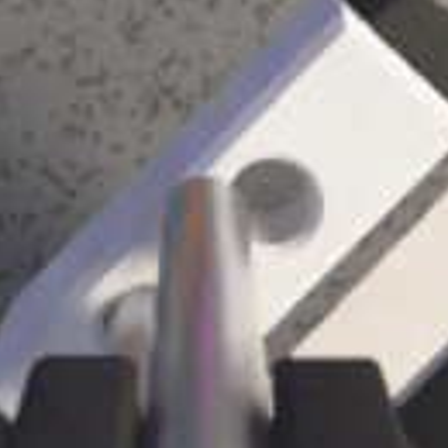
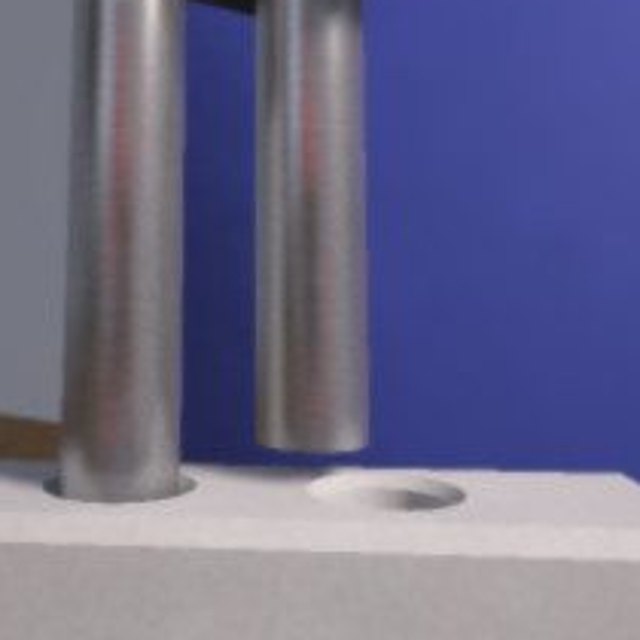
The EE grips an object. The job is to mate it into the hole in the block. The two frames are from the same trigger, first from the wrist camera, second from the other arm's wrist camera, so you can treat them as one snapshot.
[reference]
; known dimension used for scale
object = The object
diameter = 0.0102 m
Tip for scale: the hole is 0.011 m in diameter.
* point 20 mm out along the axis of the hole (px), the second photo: (381, 249)
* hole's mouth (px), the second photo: (385, 490)
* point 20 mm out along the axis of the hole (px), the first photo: (282, 274)
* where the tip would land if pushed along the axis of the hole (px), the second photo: (312, 474)

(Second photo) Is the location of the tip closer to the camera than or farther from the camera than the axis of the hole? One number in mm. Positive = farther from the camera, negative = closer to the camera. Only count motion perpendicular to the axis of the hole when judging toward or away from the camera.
5.0

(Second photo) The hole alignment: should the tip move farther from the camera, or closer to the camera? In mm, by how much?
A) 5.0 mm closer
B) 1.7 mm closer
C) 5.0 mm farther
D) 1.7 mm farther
A
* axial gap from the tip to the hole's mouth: 2.9 mm

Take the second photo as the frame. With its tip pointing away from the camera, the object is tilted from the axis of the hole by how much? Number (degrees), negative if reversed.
0.0
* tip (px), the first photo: (206, 217)
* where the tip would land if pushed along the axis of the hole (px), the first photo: (206, 208)
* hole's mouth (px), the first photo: (270, 205)
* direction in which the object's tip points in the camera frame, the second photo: [-0.01, 0.99, -0.13]
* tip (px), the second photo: (312, 440)
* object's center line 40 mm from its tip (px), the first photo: (206, 398)
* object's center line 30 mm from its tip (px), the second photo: (309, 113)
